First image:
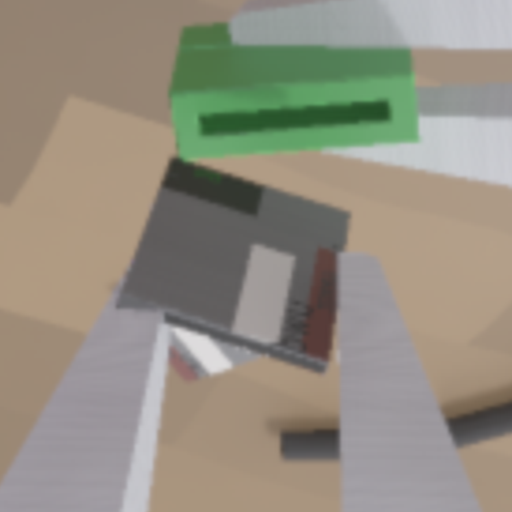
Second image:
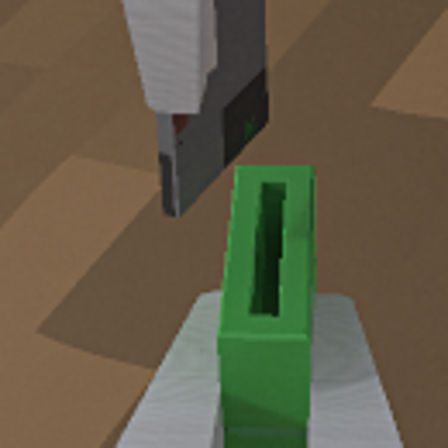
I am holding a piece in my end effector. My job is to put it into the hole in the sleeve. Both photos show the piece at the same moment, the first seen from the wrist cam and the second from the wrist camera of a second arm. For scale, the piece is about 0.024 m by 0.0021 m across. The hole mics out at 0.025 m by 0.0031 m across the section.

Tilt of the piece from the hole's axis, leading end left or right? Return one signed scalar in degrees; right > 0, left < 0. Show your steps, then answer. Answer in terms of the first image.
Leading end at [258, 189]
30 mm back along its center line: [224, 324]
If it were straight, that would be at [248, 322]
The difference has a component of 23.9 px left
At about 9.07 px/mm, that's 23.9 / 9.07 = 2.6 mm
Its back end leans asin(2.6 / 30) = 5° that way, so its leading end points right
=> 5
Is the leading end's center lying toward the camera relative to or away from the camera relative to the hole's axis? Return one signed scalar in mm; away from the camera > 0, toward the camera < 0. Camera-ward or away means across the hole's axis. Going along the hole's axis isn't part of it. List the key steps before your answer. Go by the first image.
The first image: leading end at [258, 189], hole at [293, 118]
The second image: leading end at [219, 166], hole at [269, 242]
Let g be the gap along the axis, d the offset away from the first image's camera, and s the offset to the right in the first image
s ≈ -4.0 mm
In the first image it looks 9.2 mm out along the axis: 0.44 g + 0.9 d + 0.02 s = 9.2
In the second image it looks 9.1 mm out along the axis: 0.78 g + 0.14 d - 0.61 s = 9.1
Solving: g = 7.3 mm, d = 6.7 mm
=> 6.7
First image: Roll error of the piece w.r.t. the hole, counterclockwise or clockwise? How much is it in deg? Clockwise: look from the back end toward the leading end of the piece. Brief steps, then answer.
Across its leading end, its midline runs from [169, 161] to [348, 218]
Matched to the hole, that would run from [167, 192] to [352, 187]
So it's rolled about 22° clockwise
=> Clockwise, 22 degrees
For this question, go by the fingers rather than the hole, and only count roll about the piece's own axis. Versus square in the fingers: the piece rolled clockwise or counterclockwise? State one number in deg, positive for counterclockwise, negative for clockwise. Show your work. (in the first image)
Across its leading end, its midline runs from [169, 161] to [348, 218]
Square in the fingers, that would run from [166, 185] to [352, 193]
So it's rolled about 17° clockwise
=> -17
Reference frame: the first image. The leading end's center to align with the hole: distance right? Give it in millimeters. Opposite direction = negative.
4.0
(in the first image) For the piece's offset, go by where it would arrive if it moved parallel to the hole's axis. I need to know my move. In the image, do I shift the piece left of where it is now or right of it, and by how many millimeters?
Right of it, 4.0 mm
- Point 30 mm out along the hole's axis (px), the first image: [289, 237]
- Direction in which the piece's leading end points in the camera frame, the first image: [0.21, -0.38, 0.90]
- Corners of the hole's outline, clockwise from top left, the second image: [261, 179], [286, 180], [278, 314], [250, 314]
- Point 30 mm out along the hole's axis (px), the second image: [260, 23]
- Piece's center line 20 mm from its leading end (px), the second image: [210, 14]
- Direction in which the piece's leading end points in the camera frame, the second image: [0.06, 0.90, 0.42]
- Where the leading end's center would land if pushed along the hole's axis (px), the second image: [222, 216]
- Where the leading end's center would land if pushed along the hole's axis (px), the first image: [260, 162]
